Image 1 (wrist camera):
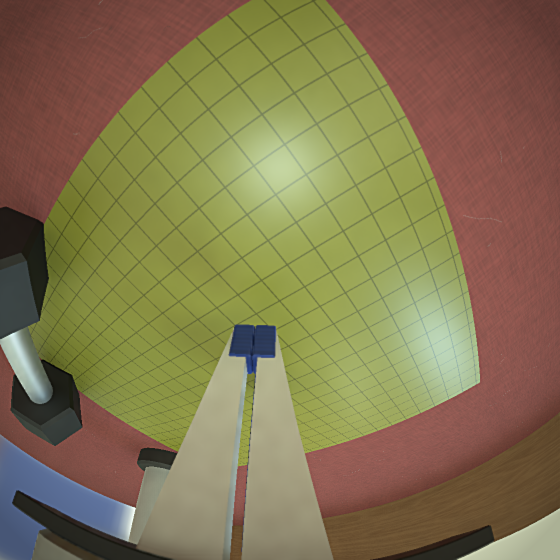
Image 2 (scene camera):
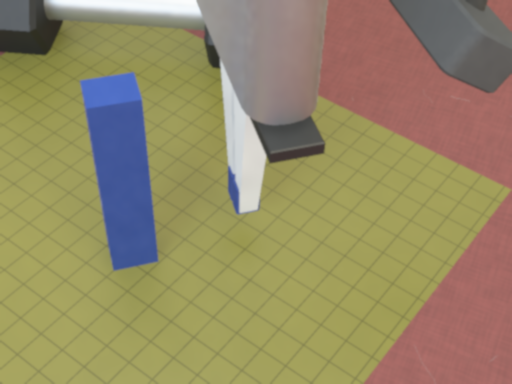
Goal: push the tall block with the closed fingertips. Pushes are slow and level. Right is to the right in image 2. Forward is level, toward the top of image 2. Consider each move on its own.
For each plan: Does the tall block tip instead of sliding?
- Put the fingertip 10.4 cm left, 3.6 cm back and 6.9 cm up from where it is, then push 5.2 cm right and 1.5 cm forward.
Yes.
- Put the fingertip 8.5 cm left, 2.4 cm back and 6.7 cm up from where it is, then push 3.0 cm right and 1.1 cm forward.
Yes.
